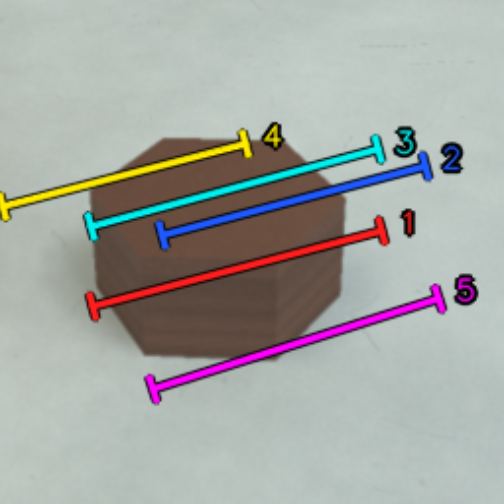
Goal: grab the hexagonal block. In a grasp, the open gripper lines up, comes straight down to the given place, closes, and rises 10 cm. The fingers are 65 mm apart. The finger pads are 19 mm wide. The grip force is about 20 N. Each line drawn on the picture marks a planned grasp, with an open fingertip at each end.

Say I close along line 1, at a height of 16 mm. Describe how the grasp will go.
It's held firmly, and lifts cleanly.
